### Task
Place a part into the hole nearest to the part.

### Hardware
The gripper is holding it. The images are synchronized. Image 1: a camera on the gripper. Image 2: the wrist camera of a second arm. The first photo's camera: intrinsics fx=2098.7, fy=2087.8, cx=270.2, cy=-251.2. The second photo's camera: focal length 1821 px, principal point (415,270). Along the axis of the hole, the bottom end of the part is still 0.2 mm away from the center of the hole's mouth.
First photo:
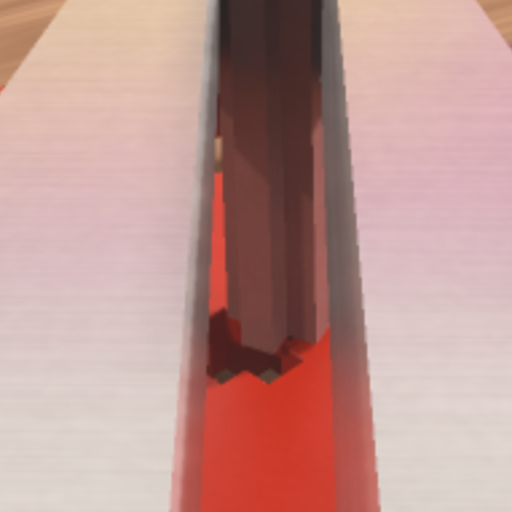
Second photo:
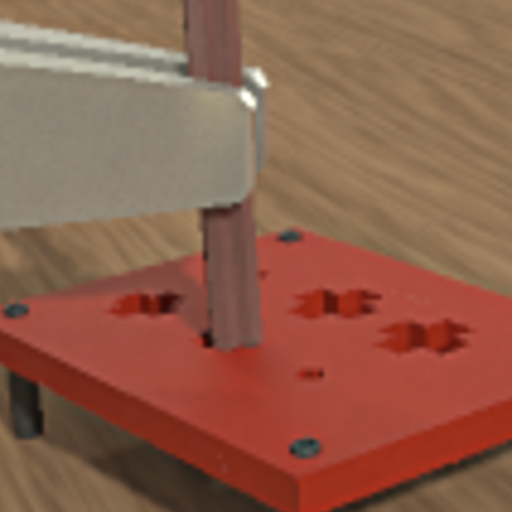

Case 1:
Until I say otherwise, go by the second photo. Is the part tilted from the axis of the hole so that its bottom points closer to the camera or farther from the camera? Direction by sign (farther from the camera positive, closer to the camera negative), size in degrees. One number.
-1
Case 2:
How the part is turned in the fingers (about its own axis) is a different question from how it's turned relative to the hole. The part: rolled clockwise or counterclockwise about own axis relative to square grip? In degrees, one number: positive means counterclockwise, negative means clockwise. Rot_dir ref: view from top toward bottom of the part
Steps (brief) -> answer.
Across its bottom, its midline runs from (216,338) to (258,345)
Square in the fingers, that would run from (211,342) to (262,341)
So it's rolled about 26° clockwise
Answer: -26
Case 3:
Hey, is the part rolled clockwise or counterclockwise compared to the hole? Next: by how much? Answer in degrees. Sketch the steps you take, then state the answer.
Across its bottom, its midline runs from (216,338) to (258,345)
Matched to the hole, that would run from (222,336) to (252,347)
So it's rolled about 19° counterclockwise
Answer: 19° counterclockwise
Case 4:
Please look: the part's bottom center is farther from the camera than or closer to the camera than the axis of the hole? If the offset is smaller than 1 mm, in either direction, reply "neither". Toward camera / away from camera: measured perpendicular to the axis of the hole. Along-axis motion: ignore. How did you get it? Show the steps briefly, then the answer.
The second photo: bottom at (237,341), hole at (223,337)
The first photo: bottom at (279,321), hole at (246,344)
Let g be the gap along the axis, d the offset away from the second photo's camera, and s the offset to the right in the second photo
s ≈ 2.0 mm
In the second photo it looks -0.8 mm out along the axis: 0.94 g + 0.34 d = -0.8
In the first photo it looks 2.7 mm across the axis (right is positive): -0.99 d - 0.16 s = 2.7
Solving: g = 0.3 mm, d = -3.1 mm
Answer: Closer
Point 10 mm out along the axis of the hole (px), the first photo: (244,239)
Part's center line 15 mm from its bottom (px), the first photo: (275,163)
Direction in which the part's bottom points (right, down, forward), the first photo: [0.02, 0.91, 0.41]
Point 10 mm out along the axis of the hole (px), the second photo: (219,274)
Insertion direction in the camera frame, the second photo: [0.03, 0.95, 0.31]
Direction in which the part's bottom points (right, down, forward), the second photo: [0.05, 0.95, 0.30]
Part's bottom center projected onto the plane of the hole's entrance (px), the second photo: (237,343)
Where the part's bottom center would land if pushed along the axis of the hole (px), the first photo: (279,323)
